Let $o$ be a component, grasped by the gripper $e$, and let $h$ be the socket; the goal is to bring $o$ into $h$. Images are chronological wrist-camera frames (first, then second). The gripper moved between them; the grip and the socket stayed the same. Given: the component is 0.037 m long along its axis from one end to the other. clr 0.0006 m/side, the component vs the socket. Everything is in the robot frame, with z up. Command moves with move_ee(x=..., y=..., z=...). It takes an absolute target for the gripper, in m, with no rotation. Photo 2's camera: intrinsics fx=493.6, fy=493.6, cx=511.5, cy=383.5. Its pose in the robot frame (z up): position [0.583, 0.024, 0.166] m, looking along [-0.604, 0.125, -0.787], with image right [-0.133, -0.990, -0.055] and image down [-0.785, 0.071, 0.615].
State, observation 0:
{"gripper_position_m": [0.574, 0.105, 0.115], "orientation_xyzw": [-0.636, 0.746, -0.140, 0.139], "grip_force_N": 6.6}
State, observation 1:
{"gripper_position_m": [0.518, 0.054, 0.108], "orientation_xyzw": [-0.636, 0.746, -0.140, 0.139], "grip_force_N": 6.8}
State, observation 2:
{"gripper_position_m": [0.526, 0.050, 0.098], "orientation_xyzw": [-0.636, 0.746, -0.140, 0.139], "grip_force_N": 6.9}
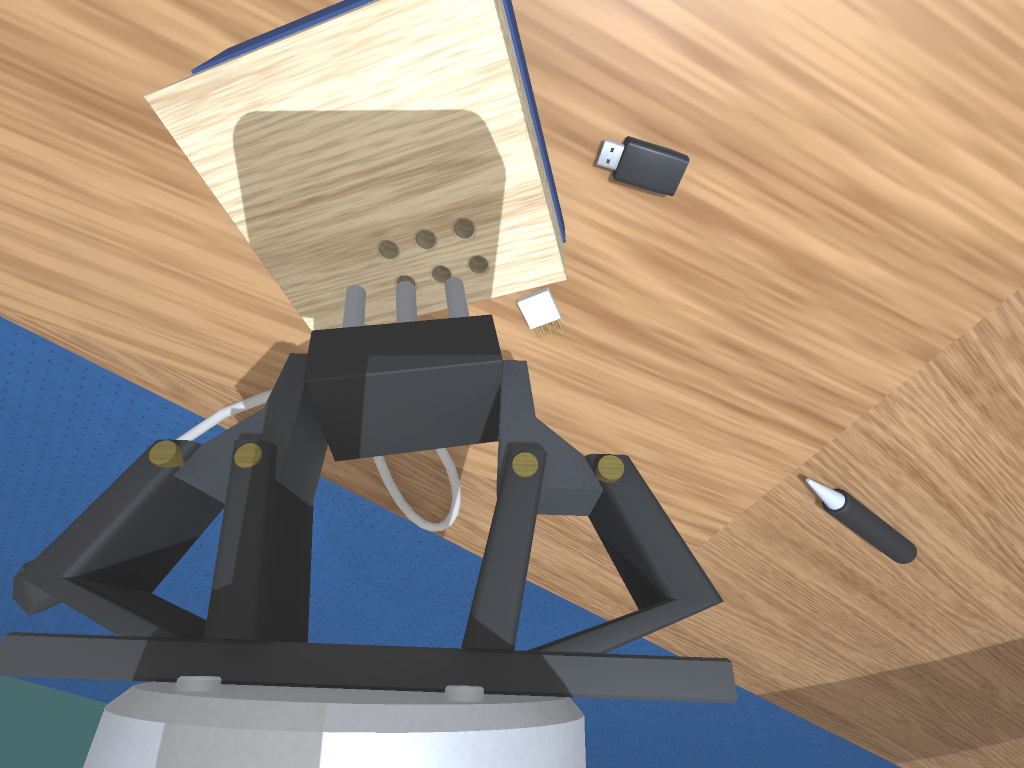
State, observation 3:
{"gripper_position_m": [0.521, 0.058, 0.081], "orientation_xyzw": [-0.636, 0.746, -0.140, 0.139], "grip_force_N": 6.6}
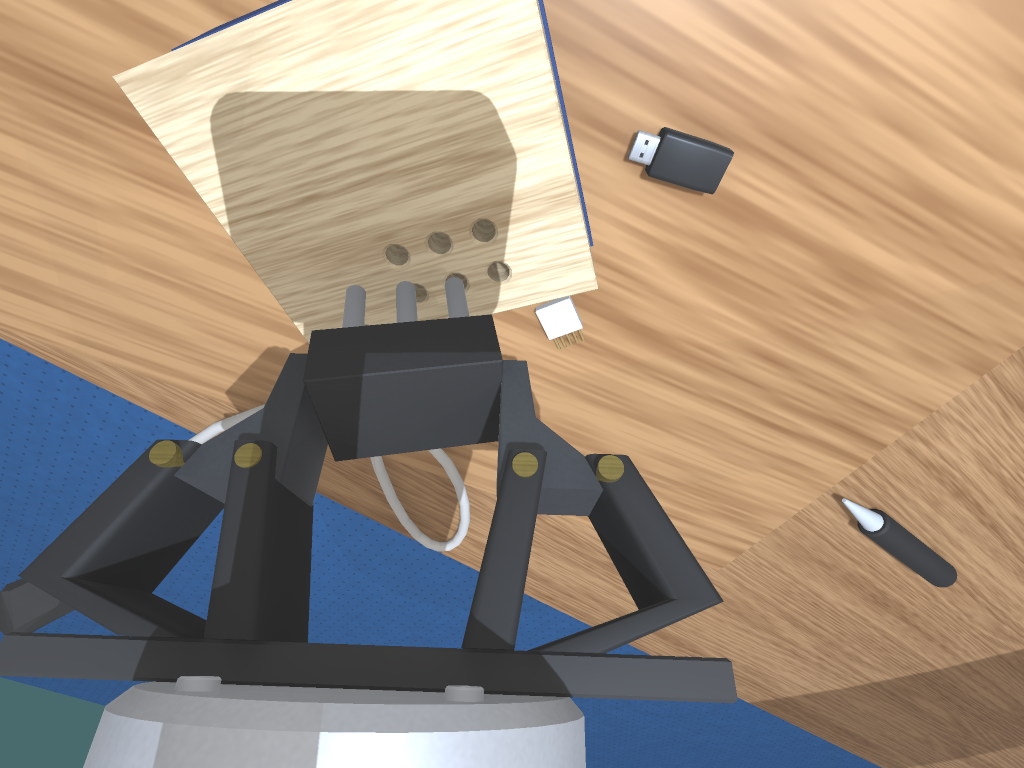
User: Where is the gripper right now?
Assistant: [0.521, 0.058, 0.081]
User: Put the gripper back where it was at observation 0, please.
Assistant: move_ee(x=0.574, y=0.105, z=0.115)
